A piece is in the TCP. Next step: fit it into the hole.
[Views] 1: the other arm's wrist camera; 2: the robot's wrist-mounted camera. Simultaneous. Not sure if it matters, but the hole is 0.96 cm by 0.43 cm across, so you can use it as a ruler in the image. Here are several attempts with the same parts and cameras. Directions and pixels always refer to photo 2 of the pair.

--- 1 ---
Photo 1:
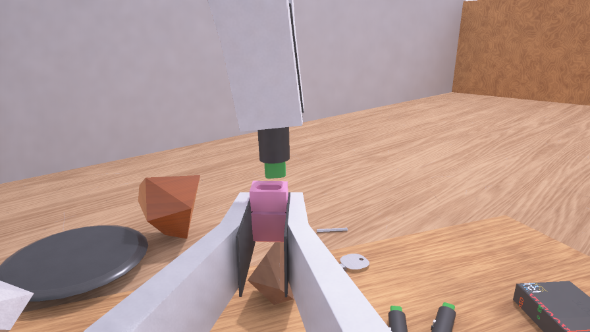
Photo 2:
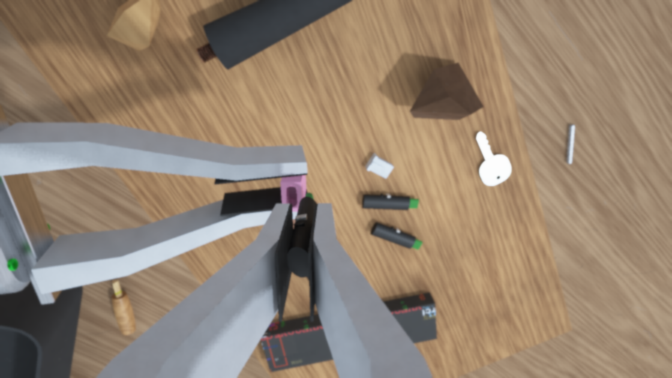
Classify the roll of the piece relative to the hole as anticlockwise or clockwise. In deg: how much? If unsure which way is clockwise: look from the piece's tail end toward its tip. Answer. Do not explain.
anticlockwise, 12 degrees
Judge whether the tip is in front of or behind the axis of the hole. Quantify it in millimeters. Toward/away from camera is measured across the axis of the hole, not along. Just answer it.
behind, 0.1 mm
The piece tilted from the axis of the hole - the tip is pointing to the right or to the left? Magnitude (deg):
right, 1 degree
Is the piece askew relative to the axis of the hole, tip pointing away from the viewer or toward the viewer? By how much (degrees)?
0 degrees
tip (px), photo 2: [310, 201]

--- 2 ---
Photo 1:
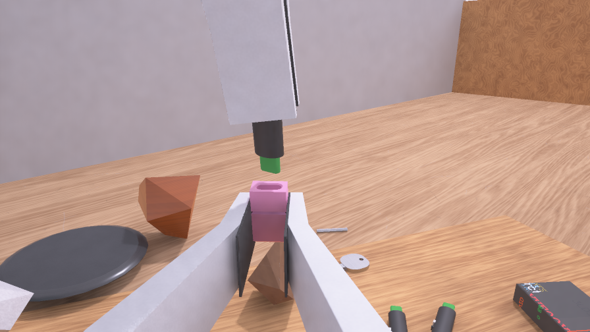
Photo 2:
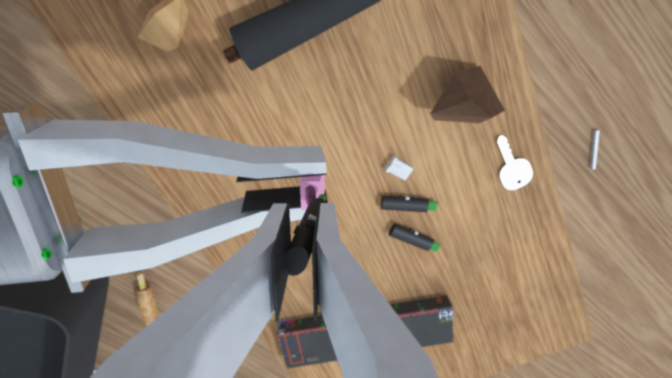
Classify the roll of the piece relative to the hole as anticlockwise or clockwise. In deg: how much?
clockwise, 24 degrees
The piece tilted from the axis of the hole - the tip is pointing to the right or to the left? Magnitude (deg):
right, 5 degrees
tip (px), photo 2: [319, 202]

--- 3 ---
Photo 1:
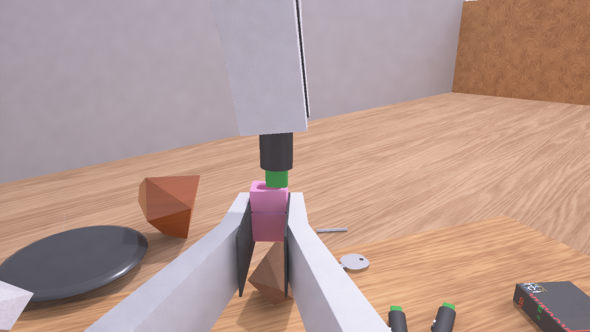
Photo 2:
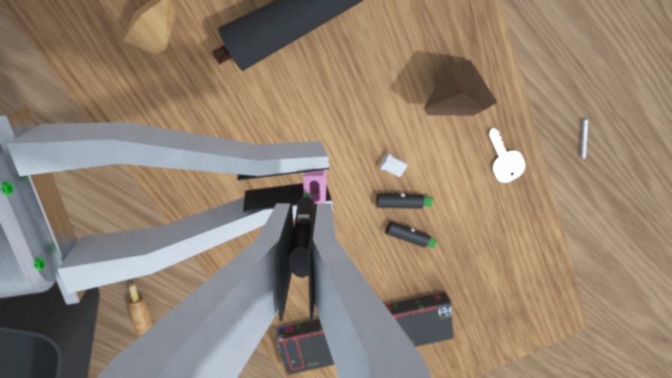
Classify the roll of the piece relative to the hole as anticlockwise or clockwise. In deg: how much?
clockwise, 1 degree
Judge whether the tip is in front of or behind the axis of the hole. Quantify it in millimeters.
behind, 3.9 mm
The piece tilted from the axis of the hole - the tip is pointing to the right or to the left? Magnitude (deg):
left, 1 degree
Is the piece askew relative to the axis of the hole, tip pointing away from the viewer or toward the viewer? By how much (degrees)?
toward, 1 degree
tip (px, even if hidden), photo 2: [307, 201]

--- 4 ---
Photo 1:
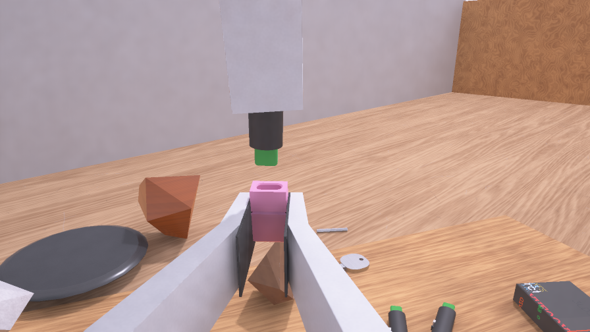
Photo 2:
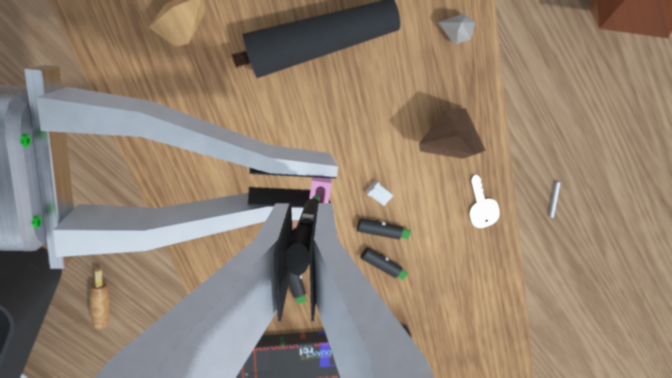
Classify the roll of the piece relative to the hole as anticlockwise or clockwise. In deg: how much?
anticlockwise, 3 degrees
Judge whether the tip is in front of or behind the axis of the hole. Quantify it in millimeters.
in front, 0.5 mm
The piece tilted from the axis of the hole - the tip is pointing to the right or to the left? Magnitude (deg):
right, 5 degrees
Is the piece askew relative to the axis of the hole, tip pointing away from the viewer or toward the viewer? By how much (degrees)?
toward, 3 degrees
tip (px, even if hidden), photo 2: [315, 204]
